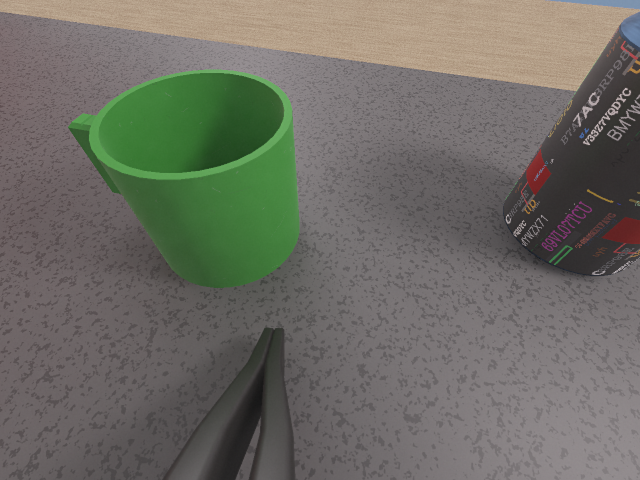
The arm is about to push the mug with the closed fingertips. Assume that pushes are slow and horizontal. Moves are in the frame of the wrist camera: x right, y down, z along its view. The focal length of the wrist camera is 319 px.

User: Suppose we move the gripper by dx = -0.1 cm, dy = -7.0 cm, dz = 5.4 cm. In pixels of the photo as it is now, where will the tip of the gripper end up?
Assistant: (285, 207)

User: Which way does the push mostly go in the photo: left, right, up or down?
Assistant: up

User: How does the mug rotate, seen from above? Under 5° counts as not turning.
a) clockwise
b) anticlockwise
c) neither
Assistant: b
